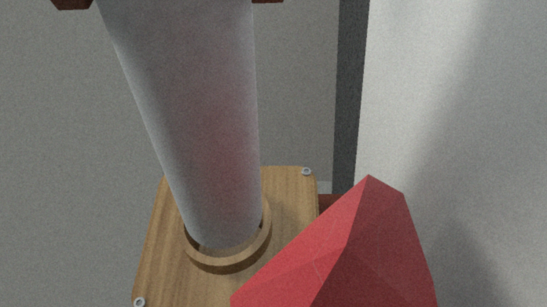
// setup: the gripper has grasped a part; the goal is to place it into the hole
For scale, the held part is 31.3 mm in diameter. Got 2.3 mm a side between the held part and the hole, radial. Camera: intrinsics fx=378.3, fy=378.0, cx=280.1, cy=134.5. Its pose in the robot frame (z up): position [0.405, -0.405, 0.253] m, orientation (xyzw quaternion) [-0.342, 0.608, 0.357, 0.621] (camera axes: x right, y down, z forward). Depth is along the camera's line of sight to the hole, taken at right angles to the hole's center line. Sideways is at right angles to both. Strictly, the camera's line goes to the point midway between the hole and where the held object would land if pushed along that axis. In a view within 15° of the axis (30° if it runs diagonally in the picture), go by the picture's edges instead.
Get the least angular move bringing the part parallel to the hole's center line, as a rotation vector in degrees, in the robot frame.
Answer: [-2, 0, 0]
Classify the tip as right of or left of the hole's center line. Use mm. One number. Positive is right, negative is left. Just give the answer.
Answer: 0.6
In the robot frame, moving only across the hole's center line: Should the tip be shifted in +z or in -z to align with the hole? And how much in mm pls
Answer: 3.0 mm +z
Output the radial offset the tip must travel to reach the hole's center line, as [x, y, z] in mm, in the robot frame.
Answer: [6.2, 1.0, 3.0]
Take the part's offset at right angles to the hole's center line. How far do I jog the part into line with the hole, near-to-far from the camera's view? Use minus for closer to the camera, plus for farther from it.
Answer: +6.9 mm
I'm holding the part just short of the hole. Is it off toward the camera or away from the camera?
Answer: It's off toward the camera.
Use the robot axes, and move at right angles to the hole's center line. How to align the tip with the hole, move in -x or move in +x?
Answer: +x
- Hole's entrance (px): [223, 218]
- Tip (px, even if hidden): [224, 214]
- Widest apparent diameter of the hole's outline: 81 px
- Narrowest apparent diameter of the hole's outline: 70 px
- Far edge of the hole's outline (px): [214, 187]
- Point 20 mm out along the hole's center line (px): [217, 196]
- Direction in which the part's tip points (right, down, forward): [-0.01, 0.64, 0.77]
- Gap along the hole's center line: 16.5 mm
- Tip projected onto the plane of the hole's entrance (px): [229, 231]
